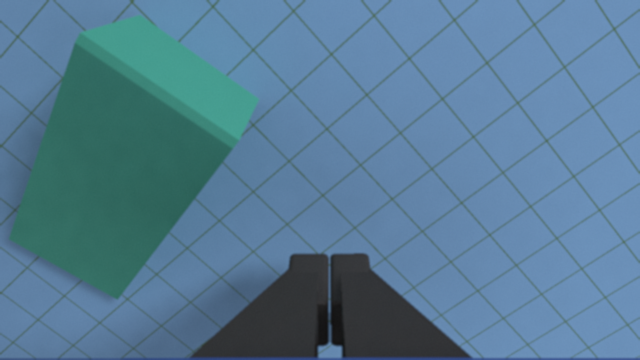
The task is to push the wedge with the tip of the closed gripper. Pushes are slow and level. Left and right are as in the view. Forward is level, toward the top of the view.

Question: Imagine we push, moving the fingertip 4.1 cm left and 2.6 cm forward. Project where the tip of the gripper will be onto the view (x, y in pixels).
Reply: (139, 171)

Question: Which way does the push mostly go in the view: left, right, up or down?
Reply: left

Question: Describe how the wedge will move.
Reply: It slides along with almost no turn.
